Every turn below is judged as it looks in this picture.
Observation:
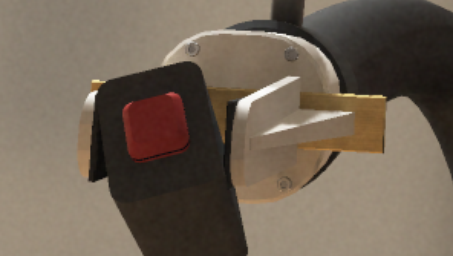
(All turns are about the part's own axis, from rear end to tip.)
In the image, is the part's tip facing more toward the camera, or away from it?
toward

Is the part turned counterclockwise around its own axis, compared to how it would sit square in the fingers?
yes
